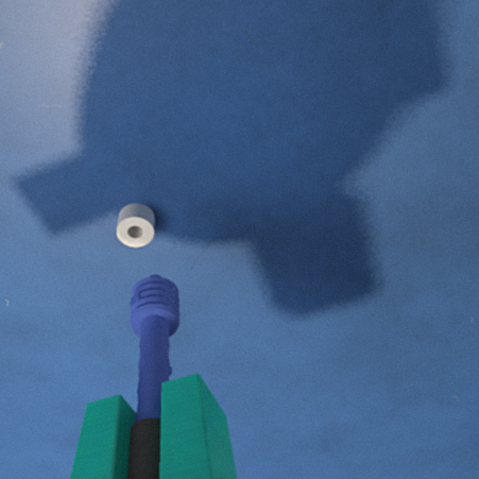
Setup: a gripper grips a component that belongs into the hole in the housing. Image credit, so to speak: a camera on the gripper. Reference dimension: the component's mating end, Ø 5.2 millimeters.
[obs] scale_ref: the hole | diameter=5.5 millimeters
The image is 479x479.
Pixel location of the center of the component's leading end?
(155, 280)
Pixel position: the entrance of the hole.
(135, 232)
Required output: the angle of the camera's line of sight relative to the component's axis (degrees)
43
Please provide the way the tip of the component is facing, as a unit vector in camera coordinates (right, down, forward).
[-0.01, -0.60, 0.80]
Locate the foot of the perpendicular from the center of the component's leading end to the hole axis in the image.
(130, 282)
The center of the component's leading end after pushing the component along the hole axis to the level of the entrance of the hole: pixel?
(157, 230)
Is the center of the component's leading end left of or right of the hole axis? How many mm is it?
7.8 mm right
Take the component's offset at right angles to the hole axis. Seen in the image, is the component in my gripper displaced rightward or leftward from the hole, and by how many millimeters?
Rightward, 7.8 mm
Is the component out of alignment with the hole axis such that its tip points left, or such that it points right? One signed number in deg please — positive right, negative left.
-1
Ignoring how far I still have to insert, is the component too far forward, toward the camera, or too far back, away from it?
It's too far forward.
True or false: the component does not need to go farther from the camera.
False
